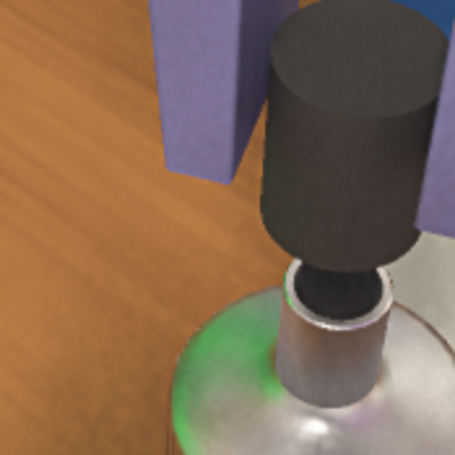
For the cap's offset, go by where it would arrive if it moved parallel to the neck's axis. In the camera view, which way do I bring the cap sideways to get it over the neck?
To the right
